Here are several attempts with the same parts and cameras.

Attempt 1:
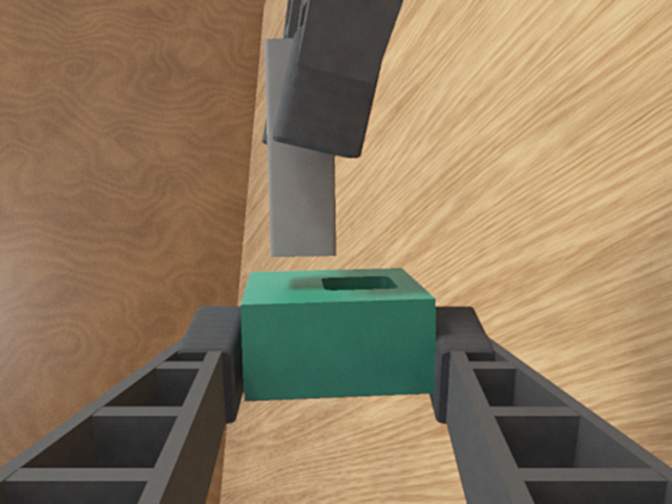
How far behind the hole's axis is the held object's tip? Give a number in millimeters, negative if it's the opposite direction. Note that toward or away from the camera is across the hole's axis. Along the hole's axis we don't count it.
-0.8
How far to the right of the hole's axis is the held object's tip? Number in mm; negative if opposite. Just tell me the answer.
-10.6
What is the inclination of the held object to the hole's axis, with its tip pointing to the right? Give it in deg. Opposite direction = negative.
0
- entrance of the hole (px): [358, 282]
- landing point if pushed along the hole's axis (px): [305, 284]
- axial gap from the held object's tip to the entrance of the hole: 6.3 mm

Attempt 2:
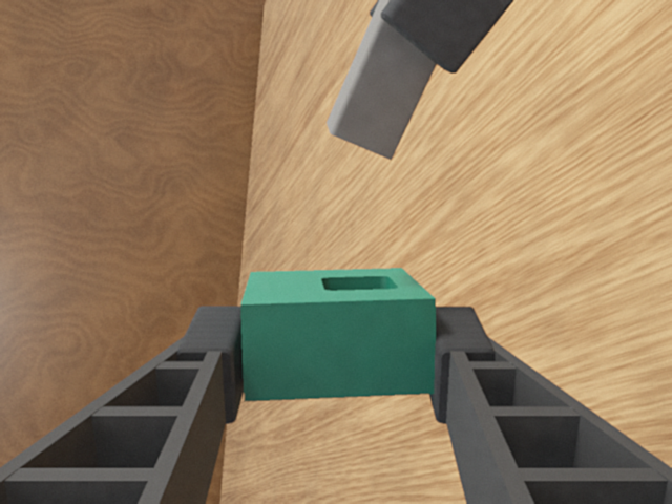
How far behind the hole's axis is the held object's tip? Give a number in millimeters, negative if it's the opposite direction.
-1.9
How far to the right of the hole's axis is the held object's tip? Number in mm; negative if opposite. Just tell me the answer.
0.3
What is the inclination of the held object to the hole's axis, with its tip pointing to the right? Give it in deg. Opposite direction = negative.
-25
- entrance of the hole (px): [358, 282]
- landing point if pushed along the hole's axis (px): [359, 284]
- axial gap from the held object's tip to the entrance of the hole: 28.0 mm

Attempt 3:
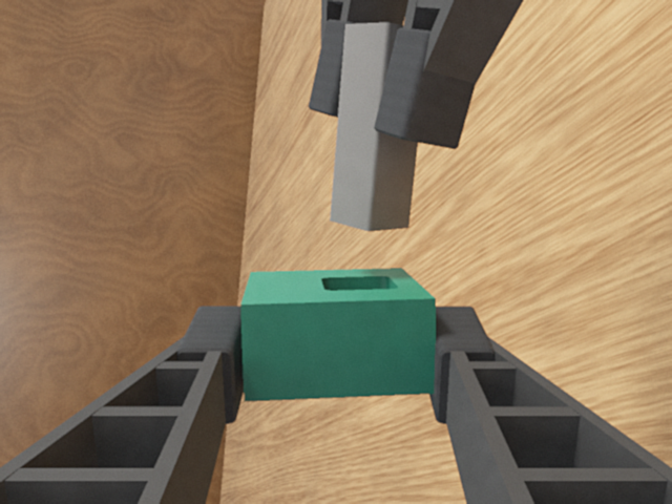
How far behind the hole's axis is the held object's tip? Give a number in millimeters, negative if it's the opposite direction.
10.0
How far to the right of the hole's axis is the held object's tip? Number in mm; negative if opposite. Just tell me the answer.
2.4
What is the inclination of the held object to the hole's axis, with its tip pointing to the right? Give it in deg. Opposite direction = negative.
-6
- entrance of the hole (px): [358, 282]
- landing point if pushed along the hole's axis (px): [369, 274]
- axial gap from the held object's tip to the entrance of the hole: 10.8 mm

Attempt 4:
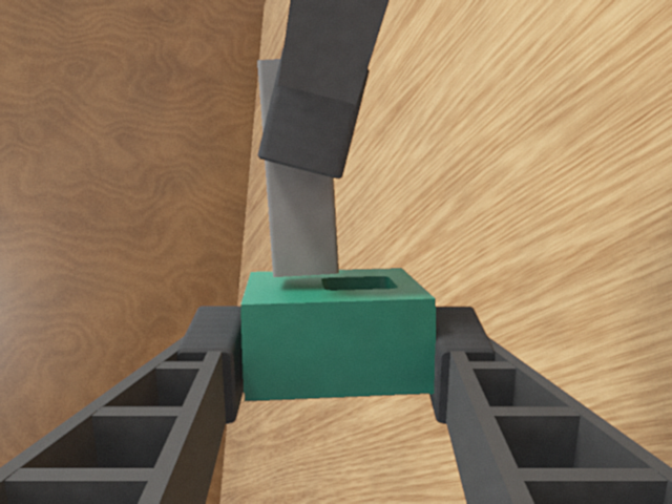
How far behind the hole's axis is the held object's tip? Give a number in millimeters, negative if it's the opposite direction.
-0.9
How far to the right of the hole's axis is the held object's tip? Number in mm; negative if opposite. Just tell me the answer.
-10.1
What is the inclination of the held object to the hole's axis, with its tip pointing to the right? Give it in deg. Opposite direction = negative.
2
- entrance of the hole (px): [358, 282]
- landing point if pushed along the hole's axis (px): [307, 284]
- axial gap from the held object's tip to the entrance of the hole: 2.9 mm

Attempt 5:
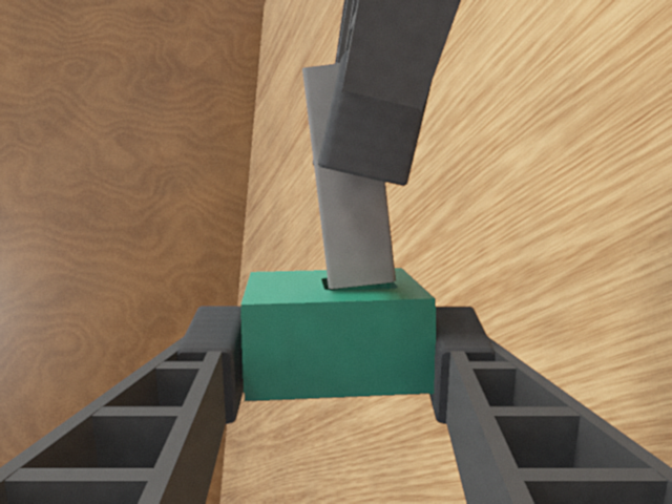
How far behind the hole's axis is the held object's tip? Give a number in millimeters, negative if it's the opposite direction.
-4.4
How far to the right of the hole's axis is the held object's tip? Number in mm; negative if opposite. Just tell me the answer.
0.8
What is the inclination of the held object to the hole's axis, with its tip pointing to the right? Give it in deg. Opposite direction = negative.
6
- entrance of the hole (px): [358, 282]
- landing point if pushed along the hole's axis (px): [362, 287]
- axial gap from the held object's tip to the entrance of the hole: 1.6 mm

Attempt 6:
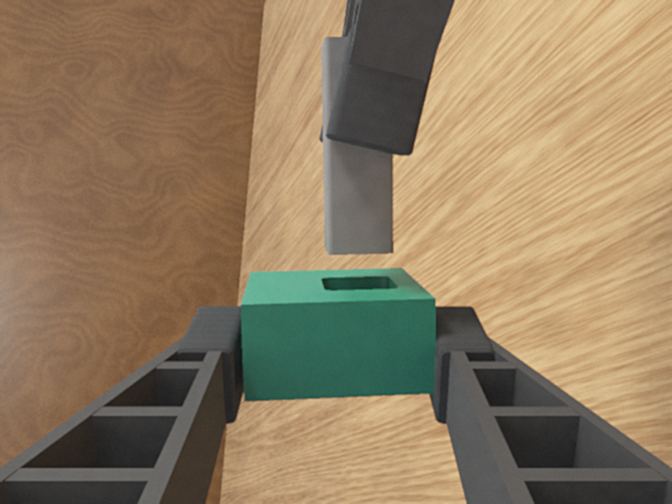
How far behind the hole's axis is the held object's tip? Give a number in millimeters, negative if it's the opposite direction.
0.0
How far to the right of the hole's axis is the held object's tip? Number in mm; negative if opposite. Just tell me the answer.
0.0
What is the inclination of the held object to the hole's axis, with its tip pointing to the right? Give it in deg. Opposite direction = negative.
0
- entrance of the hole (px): [358, 282]
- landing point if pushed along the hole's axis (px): [358, 282]
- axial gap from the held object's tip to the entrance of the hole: 6.6 mm
